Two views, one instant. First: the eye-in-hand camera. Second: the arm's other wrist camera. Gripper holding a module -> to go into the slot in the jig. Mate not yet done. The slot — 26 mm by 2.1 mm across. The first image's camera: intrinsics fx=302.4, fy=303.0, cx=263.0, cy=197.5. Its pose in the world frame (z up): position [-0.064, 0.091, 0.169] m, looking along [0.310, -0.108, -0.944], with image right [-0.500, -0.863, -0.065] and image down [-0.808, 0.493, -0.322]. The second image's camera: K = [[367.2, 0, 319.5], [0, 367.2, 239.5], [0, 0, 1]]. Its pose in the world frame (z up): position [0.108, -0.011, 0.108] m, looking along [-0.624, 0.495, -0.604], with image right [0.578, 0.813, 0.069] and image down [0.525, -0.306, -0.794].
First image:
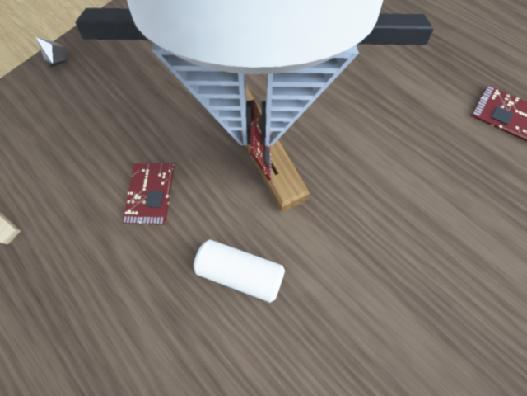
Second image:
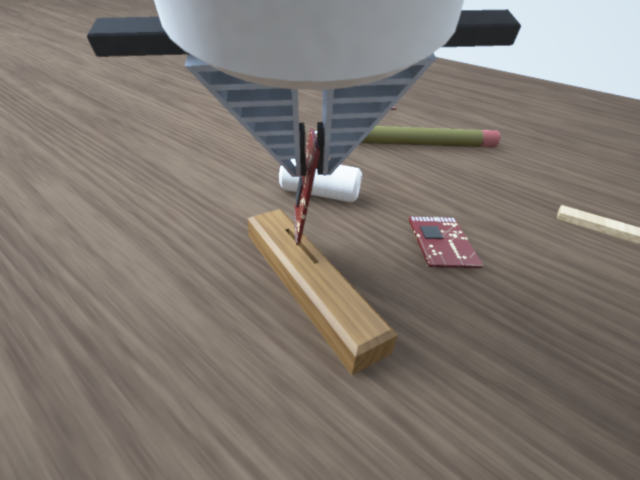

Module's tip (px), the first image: (269, 158)
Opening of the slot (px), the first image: (266, 156)
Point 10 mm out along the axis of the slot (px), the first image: (265, 147)
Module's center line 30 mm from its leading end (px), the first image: (257, 135)
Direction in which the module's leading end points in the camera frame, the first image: [0.21, 0.24, 0.95]
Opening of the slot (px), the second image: (301, 245)
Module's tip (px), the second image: (296, 228)
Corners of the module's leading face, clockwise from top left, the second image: (293, 214), (297, 214), (299, 246), (295, 245)
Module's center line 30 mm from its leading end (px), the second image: (310, 162)
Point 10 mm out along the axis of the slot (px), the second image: (302, 225)
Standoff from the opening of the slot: 5.2 mm
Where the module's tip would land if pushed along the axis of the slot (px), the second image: (296, 238)
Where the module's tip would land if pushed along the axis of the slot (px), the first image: (270, 162)
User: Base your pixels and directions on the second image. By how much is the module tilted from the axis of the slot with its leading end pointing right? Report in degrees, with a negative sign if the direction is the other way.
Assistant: -8
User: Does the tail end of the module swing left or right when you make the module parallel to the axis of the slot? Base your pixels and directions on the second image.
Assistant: Left
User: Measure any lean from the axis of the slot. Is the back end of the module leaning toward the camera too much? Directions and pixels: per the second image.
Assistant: No
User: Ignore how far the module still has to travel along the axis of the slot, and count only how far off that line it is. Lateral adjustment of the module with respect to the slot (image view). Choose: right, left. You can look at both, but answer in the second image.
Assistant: Right
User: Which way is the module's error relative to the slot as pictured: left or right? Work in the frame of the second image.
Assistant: Left
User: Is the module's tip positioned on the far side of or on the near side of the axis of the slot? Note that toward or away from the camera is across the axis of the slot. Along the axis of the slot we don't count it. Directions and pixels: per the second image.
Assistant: Far side
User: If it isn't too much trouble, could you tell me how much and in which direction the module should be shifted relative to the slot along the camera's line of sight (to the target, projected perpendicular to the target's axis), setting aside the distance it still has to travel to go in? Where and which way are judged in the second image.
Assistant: 4.2 mm toward the camera
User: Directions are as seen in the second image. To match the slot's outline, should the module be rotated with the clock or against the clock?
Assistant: against
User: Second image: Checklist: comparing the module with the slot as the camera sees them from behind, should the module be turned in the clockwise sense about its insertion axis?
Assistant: No
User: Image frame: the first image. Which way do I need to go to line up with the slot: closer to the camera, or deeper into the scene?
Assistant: Deeper into the scene.
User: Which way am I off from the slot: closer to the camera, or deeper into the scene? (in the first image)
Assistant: Closer to the camera.
